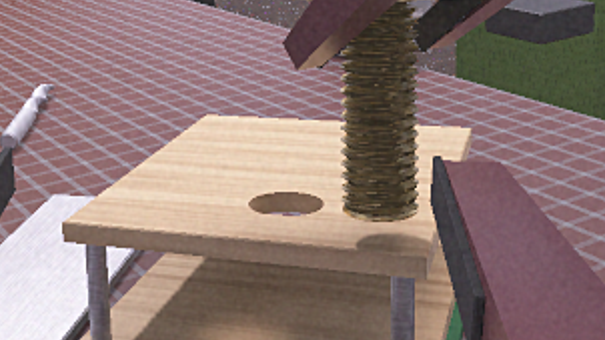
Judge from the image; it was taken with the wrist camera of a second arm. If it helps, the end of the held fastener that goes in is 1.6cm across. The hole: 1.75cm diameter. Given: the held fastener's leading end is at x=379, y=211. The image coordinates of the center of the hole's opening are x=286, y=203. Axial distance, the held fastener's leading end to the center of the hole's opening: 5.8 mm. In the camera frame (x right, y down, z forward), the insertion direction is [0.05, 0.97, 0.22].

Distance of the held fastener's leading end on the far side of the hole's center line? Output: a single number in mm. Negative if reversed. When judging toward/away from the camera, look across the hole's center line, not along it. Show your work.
Leading end at x=379, y=211, hole at x=286, y=203
Gap along the axis ≈ 5.8 mm
Pushed straight in, it lands at x=379, y=237
Its miss has a component of 33.0 px closer to the camera
Scale that way ≈ 1.55 px/mm
Offset = 33.0 / 1.55 = 21.3 mm
=> -21.3

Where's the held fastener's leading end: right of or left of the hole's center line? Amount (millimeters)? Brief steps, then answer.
Leading end at x=379, y=211, hole at x=286, y=203
Gap along the axis ≈ 5.8 mm
Pushed straight in, it lands at x=379, y=237
Its miss has a component of 93.1 px right
Scale that way ≈ 4.59 px/mm
Offset = 93.1 / 4.59 = 20.3 mm
=> Right, 20.3 mm
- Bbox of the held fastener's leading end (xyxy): [344, 202, 415, 221]
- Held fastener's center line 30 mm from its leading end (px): x=378, y=69
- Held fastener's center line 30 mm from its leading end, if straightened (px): x=380, y=70
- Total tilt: 3°
